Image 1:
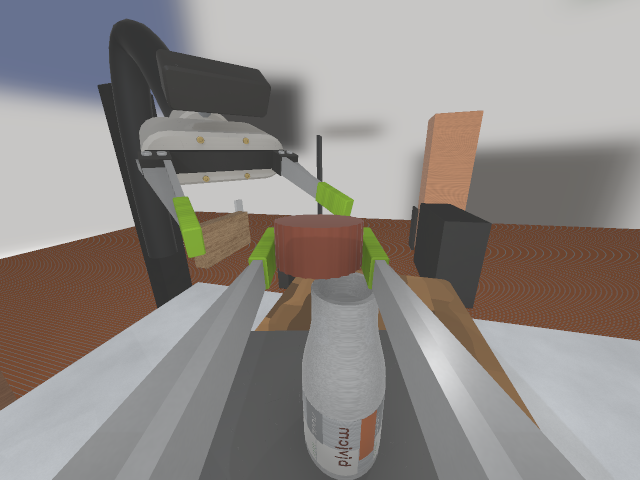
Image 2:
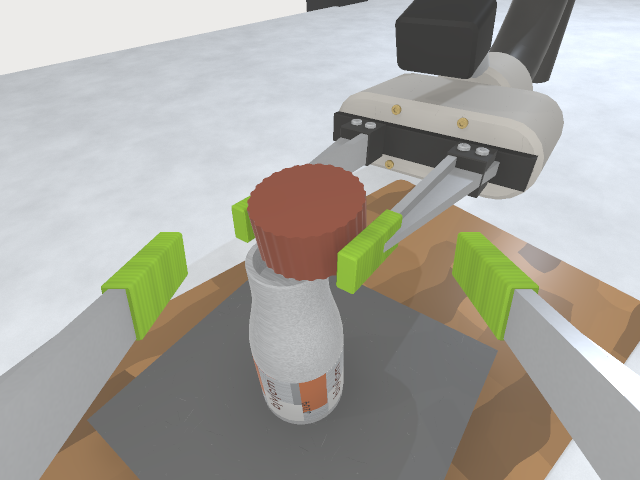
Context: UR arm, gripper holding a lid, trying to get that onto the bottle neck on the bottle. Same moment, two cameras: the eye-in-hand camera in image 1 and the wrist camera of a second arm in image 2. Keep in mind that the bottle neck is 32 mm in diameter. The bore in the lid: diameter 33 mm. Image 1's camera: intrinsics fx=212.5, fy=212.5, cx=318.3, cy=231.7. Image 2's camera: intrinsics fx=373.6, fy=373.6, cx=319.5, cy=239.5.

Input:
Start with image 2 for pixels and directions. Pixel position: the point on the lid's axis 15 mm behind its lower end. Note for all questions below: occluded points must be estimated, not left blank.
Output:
x=307, y=206

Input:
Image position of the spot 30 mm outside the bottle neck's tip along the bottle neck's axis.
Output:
x=277, y=191

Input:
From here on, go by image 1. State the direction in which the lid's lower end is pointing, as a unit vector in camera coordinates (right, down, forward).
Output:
[0.00, 0.98, 0.21]

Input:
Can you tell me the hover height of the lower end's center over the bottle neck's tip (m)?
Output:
0.013 m

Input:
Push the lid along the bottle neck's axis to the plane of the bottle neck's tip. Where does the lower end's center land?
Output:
x=319, y=287

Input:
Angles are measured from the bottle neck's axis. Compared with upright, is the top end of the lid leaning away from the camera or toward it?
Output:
away

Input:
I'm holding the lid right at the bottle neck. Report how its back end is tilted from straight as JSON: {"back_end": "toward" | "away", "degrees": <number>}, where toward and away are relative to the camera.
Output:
{"back_end": "away", "degrees": 5}

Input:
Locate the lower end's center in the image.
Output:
x=318, y=261

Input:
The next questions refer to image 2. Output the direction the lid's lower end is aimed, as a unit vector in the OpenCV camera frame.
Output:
[0.10, 0.71, 0.70]

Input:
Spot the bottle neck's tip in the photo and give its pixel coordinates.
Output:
x=286, y=256

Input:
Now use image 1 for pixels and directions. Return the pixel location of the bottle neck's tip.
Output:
x=344, y=285

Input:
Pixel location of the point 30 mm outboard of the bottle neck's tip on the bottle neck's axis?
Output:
x=346, y=223

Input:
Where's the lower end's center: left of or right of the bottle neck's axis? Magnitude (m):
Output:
Left, 0.012 m

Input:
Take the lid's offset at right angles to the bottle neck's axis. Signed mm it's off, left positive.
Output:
12 mm

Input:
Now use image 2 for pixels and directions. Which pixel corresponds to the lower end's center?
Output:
x=312, y=239

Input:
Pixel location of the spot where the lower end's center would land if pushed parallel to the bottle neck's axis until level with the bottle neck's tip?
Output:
x=314, y=266
